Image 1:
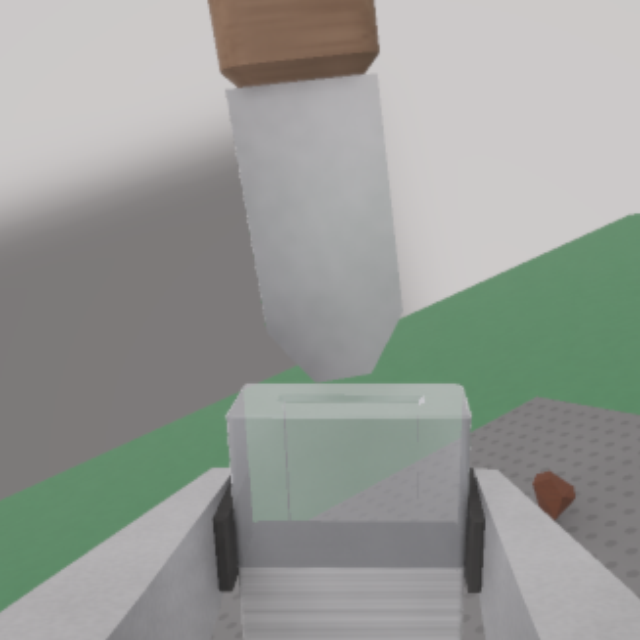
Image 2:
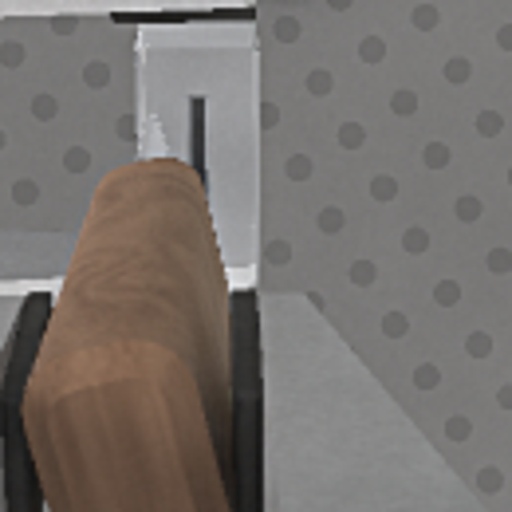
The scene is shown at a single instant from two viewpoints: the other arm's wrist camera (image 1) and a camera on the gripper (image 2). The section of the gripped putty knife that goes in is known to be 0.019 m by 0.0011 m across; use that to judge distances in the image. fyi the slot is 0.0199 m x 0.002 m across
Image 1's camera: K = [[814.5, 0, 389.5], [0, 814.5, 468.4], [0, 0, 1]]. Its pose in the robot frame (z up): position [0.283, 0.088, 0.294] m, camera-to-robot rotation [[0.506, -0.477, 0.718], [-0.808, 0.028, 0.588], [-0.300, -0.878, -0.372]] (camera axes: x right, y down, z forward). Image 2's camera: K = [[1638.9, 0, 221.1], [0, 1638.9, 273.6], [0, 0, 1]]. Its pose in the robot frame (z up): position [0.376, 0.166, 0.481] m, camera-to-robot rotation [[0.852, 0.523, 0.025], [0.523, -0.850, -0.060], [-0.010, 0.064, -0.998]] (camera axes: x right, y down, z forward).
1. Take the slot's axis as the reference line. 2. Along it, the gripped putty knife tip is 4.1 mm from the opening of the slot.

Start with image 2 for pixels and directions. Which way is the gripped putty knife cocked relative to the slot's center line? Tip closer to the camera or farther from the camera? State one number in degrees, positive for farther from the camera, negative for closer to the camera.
+7
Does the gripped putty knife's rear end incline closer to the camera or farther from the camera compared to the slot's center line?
closer
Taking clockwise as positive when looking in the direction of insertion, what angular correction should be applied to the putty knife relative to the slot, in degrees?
13°
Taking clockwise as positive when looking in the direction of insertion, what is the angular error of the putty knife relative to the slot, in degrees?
-13°
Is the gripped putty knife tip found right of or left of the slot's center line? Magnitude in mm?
left, 4 mm
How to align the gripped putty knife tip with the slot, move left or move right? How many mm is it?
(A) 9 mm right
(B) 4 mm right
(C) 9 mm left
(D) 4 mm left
B
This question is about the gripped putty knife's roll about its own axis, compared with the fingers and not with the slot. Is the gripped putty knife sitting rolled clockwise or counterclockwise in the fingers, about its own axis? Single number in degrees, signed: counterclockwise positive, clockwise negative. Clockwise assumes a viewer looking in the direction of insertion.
+13
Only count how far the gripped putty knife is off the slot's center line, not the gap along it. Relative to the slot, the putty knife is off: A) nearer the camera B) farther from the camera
A
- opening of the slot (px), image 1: (351, 398)
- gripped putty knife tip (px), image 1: (343, 377)
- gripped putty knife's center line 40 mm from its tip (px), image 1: (299, 64)
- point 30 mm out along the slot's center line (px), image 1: (347, 182)
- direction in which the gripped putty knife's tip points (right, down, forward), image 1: [0.11, 0.92, 0.38]
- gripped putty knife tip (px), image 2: (171, 174)
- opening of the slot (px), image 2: (198, 171)
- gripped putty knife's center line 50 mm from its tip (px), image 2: (158, 270)
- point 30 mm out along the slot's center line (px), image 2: (196, 249)
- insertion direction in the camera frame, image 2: [-0.01, -0.36, 0.93]
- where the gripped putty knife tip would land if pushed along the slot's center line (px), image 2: (171, 165)
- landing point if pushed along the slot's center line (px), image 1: (343, 405)
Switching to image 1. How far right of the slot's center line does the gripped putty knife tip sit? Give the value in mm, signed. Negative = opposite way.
-1
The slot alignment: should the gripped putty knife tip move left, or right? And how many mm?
right, 1 mm
